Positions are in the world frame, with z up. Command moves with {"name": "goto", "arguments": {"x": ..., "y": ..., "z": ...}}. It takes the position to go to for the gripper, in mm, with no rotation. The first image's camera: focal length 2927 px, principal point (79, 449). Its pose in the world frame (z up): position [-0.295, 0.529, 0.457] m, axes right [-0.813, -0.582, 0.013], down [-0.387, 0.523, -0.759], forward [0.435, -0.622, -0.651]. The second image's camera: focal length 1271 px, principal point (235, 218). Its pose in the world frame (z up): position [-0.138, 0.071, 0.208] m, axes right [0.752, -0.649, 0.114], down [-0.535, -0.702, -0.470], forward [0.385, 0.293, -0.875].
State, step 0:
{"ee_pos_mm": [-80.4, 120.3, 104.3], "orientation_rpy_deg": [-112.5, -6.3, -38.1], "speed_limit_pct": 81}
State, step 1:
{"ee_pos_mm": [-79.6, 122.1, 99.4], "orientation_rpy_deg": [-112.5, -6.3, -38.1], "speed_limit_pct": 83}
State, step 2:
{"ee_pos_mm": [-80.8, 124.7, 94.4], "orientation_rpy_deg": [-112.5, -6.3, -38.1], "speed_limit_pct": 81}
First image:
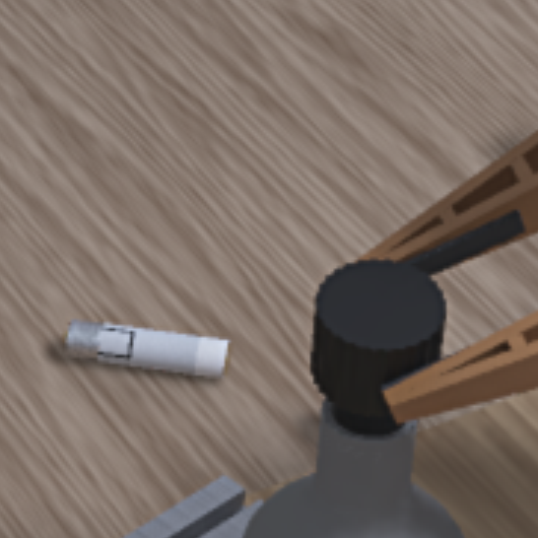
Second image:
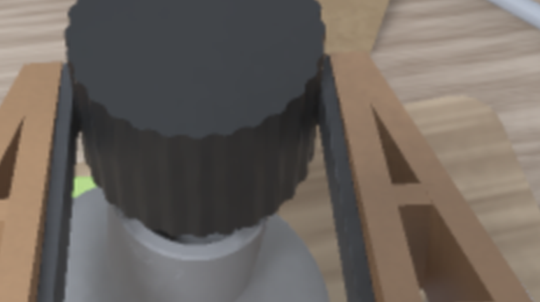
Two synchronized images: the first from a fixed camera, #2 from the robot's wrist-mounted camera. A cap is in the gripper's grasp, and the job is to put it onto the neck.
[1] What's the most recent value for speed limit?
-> 81%
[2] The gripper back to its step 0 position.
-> {"name": "goto", "arguments": {"x": -80.4, "y": 120.3, "z": 104.3}}
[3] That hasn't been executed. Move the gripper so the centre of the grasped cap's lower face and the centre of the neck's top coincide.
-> {"name": "goto", "arguments": {"x": -80.7, "y": 124.6, "z": 83.8}}
